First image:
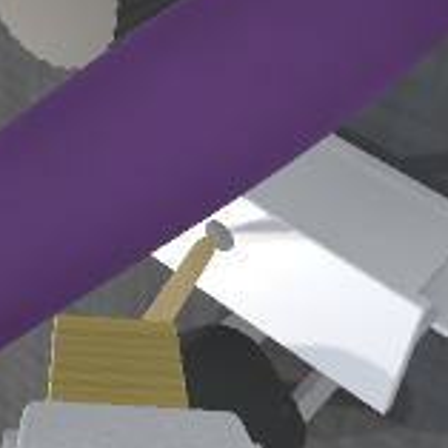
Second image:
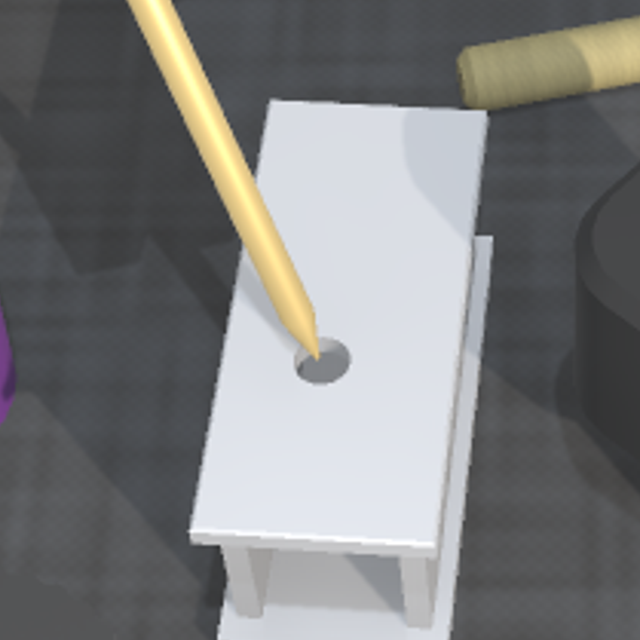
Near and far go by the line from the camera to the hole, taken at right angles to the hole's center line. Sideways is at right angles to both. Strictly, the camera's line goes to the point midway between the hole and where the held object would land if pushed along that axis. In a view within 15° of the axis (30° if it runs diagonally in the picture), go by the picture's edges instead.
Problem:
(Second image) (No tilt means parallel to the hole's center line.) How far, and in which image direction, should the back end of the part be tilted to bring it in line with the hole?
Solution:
14° to the right
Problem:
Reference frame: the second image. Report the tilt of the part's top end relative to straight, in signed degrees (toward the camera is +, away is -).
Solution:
-23°
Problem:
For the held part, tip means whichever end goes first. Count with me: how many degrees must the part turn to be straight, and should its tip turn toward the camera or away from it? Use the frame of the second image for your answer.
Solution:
23 degrees, away from the camera.
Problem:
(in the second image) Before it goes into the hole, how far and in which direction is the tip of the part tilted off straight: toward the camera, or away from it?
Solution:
23° toward the camera
